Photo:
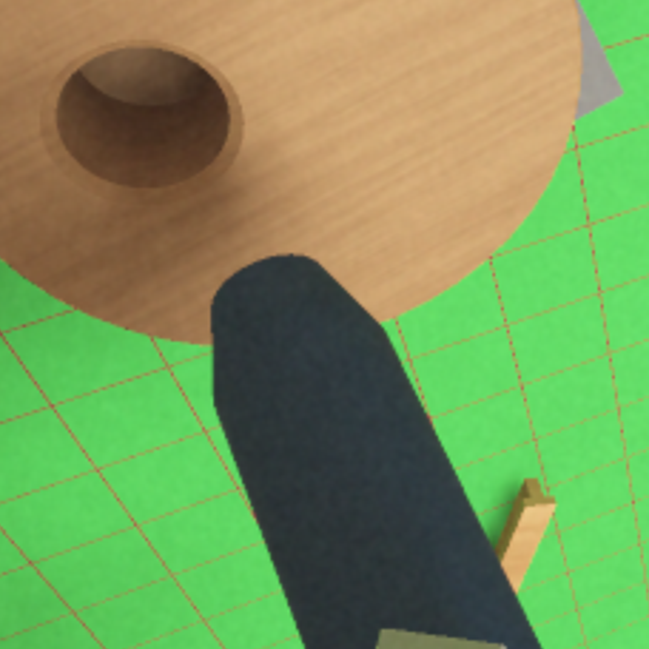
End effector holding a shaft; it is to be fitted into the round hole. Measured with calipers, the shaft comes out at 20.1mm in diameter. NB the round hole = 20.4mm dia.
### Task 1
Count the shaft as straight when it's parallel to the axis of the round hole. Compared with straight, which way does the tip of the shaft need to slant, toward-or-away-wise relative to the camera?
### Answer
Away from the camera

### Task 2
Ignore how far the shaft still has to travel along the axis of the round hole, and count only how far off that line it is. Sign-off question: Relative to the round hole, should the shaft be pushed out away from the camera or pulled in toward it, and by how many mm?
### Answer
In toward the camera, 10.4 mm

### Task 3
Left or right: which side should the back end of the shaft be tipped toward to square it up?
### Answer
Left

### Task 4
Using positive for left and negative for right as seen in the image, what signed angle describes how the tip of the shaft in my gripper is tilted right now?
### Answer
14.4°
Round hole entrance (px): (144, 126)
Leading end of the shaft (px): (269, 294)
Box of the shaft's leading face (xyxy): [211, 254, 325, 332]
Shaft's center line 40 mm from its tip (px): (397, 588)
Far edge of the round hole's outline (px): (149, 194)
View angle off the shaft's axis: 53.4 deg
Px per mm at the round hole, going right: 8.6
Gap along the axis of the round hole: 23.0 mm
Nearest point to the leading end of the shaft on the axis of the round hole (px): (140, 226)
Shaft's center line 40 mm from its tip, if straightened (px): (297, 552)
